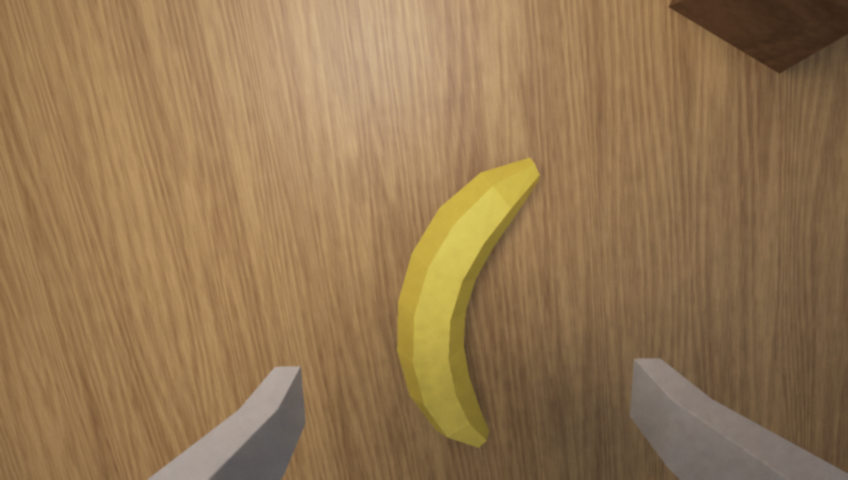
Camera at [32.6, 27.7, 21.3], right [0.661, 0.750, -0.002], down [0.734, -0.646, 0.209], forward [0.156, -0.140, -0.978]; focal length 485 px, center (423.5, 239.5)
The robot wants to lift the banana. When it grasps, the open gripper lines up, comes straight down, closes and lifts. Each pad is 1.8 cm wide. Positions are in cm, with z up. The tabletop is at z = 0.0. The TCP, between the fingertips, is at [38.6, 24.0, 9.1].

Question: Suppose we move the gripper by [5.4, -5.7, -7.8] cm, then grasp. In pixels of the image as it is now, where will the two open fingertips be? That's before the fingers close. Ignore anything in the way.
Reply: [337, 460] and [531, 456]

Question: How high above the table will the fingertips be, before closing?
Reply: 1.2 cm

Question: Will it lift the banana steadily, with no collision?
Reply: No

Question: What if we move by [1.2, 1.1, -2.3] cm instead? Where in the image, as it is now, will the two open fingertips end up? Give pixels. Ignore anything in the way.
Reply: [372, 363] and [653, 357]

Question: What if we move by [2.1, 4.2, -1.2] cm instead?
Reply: [465, 338] and [773, 331]

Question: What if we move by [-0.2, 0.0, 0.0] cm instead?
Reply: [297, 389] and [627, 382]

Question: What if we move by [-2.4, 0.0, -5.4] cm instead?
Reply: [293, 277] and [534, 271]

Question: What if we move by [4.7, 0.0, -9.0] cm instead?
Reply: [419, 364] and [611, 360]
